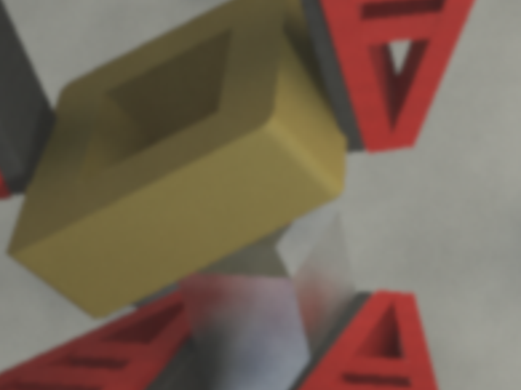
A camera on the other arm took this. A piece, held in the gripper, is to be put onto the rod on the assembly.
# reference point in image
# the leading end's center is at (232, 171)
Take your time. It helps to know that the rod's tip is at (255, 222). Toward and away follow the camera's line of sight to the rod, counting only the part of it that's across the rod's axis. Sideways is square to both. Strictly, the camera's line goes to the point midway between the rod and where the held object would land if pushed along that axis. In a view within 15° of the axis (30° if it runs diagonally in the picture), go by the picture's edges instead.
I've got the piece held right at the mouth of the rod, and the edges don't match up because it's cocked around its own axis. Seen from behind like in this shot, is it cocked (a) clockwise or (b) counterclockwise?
b
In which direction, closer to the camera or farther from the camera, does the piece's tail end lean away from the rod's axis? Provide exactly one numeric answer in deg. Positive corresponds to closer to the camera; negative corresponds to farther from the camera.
0
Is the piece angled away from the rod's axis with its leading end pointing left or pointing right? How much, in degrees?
Right, 27°
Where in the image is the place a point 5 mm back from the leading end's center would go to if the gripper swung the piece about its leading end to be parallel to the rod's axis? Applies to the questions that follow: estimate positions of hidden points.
(220, 124)
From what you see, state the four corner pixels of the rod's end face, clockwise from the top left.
(237, 199), (307, 203), (275, 246), (201, 242)
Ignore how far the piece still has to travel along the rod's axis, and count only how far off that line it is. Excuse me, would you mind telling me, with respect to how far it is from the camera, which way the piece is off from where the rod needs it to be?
Too near the camera
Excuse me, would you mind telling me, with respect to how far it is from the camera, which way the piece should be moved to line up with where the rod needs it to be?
Farther from the camera
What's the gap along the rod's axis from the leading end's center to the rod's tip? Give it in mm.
6.9 mm
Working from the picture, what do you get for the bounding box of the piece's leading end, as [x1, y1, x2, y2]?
[92, 39, 351, 326]
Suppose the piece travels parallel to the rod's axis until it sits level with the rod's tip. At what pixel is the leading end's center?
(247, 232)
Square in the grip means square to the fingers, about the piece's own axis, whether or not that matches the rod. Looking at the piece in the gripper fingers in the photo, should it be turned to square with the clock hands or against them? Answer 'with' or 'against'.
with
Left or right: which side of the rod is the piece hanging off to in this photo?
left
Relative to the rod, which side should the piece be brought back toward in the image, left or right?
Right
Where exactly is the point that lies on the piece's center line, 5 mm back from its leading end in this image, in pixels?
(194, 135)
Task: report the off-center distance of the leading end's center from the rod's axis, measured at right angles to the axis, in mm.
1.6 mm
